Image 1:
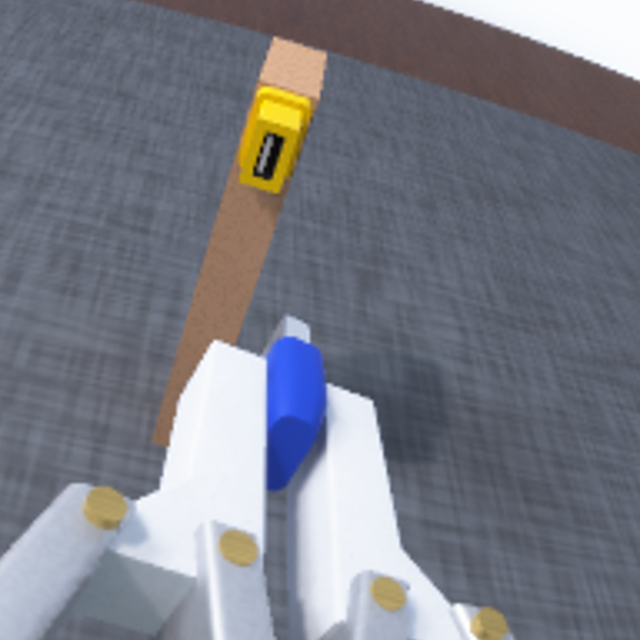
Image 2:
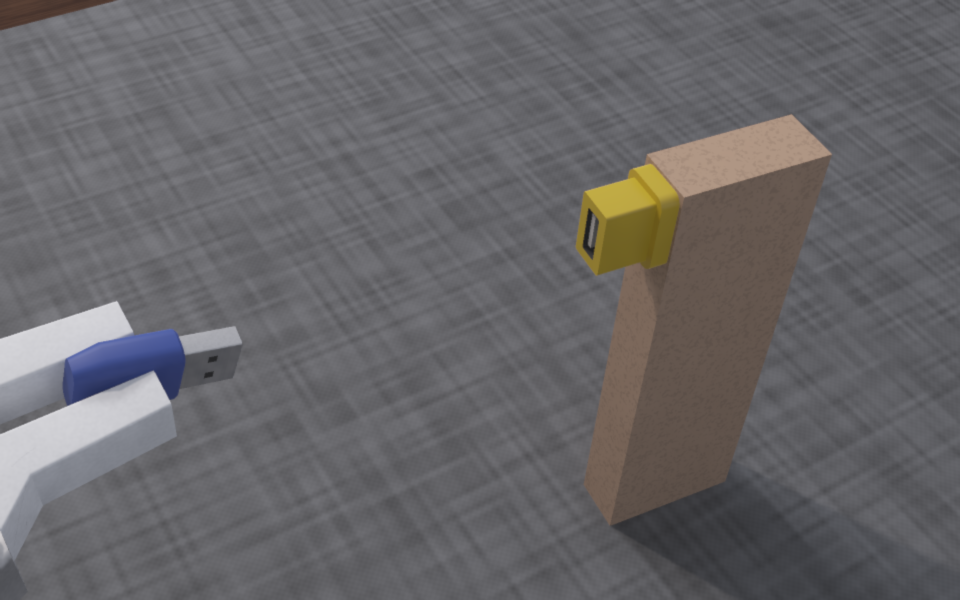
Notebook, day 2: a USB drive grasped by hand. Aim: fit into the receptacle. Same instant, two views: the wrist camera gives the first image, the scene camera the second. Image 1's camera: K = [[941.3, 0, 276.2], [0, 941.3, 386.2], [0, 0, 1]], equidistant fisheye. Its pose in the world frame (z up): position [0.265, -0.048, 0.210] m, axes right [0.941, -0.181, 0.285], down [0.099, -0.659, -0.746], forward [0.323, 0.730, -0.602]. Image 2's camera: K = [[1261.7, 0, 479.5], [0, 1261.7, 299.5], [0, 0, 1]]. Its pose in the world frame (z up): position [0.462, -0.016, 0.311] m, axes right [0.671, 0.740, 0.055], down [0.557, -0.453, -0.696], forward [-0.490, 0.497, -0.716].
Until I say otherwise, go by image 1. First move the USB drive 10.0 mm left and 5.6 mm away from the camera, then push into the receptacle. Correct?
No. Swing the USB drive's rear end 3.6° left and 10.7° away from the camera, pivoting on its leading end. Roll it 10.3° counterclockwise, as seen from its rear end. Then make that move, and push it straight in.
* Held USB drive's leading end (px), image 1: (279, 349)
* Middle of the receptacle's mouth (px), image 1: (268, 156)
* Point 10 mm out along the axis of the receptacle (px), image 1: (264, 173)
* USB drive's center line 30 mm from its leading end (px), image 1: (280, 445)
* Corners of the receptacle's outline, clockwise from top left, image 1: (265, 130), (285, 137), (271, 181), (251, 175)
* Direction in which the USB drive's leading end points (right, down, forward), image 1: [0.00, -0.46, 0.89]
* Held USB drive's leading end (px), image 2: (234, 352)
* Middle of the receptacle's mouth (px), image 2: (590, 234)
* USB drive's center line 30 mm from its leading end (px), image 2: (80, 382)
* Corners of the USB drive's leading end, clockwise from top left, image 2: (236, 325), (243, 343), (233, 378), (226, 360)
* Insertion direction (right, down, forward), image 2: [0.90, -0.27, 0.34]
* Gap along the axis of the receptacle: 86.4 mm
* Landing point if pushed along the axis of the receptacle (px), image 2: (614, 238)
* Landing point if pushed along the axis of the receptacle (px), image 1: (313, 144)

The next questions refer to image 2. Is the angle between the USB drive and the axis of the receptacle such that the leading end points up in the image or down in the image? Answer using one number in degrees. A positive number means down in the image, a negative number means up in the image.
+5.4

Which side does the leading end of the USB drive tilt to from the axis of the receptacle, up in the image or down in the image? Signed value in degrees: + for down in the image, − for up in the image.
+5.4
